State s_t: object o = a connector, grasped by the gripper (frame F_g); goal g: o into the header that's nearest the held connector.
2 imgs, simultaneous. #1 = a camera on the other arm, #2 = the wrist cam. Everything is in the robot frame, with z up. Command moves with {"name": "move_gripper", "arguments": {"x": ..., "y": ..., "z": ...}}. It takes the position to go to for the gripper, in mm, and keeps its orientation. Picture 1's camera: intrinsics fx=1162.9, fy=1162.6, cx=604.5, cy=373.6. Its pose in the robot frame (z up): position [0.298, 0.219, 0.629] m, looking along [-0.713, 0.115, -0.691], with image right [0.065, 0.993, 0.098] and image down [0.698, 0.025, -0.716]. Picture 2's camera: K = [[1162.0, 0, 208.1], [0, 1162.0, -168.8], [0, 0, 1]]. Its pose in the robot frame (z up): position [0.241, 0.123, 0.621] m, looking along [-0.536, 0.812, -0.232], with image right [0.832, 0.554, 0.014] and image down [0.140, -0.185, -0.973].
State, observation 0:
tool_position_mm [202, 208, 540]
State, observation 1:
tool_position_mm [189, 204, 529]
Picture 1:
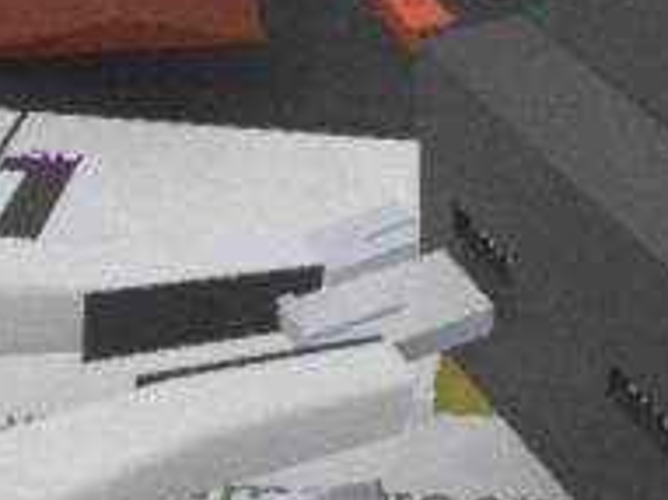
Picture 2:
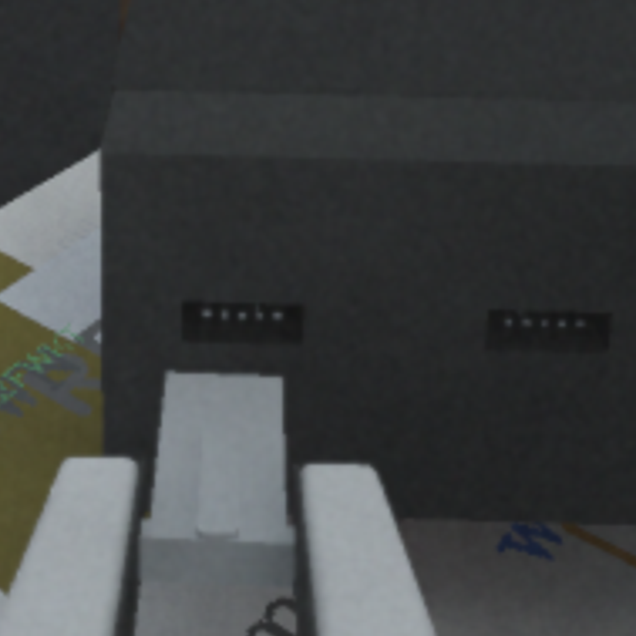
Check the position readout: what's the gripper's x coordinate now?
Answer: 189
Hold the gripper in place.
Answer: {"name": "move_gripper", "arguments": {"x": 189, "y": 204, "z": 529}}
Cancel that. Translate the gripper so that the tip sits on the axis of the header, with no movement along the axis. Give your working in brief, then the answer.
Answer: Now at [189, 204, 529]
Move by [2, 1, 8]
x: 189 + 2 = 191
y: 204 + 1 = 205
z: 529 + 8 = 537
Final answer: {"name": "move_gripper", "arguments": {"x": 191, "y": 205, "z": 537}}
